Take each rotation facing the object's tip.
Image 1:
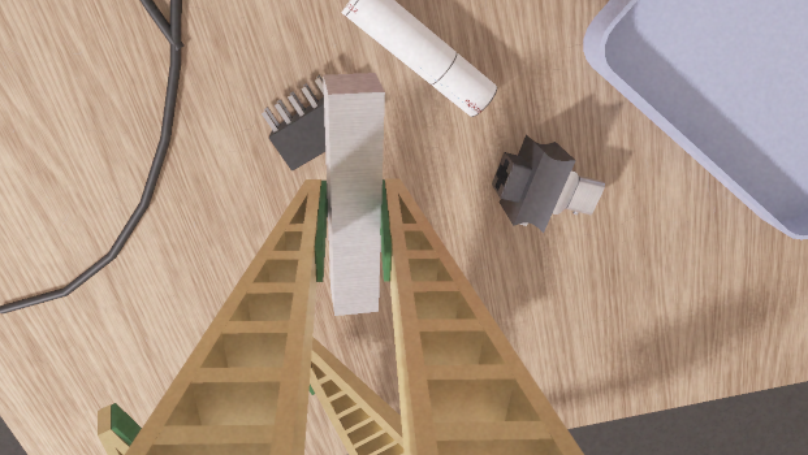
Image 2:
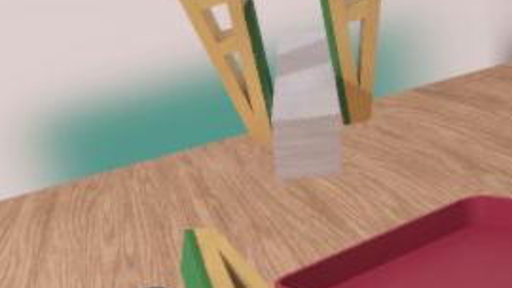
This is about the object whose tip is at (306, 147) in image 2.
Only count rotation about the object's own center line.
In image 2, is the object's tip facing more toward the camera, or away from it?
Toward
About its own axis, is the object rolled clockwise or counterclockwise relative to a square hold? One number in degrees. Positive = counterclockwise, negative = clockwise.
-7
